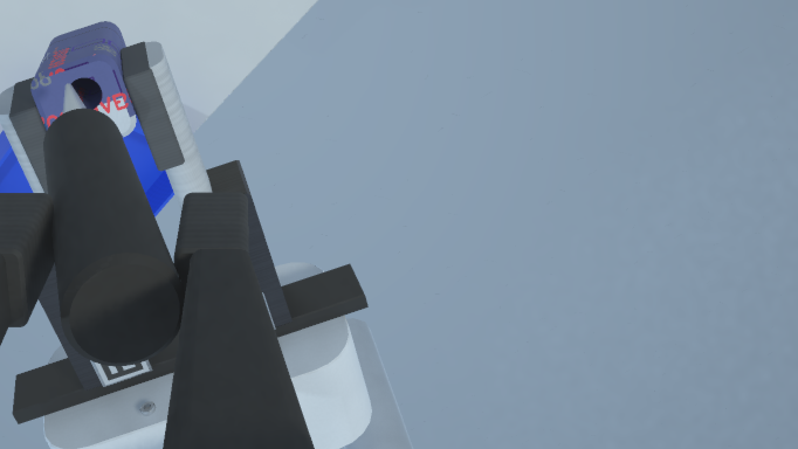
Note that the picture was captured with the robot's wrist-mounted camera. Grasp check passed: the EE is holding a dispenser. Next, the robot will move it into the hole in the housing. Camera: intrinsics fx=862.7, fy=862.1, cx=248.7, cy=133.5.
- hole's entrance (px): (84,94)
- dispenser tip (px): (68,86)
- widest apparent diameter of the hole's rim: 35 px
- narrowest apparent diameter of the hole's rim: 33 px
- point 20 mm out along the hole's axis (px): (80,115)
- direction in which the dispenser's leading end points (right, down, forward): [-0.25, -0.28, 0.93]
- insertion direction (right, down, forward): [-0.12, -0.30, 0.95]
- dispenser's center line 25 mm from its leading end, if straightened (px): (60,114)
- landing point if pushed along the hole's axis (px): (72,72)
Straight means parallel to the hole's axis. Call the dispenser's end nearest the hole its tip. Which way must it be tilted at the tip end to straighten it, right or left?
right
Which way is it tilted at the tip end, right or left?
left
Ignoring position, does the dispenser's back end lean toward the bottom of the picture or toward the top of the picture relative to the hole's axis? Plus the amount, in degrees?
1° up
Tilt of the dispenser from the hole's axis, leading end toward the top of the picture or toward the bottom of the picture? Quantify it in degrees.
1° down
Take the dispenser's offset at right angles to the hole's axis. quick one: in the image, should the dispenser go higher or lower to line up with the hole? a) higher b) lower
b
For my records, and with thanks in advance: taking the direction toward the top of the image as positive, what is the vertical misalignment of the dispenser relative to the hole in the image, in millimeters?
+6.1 mm
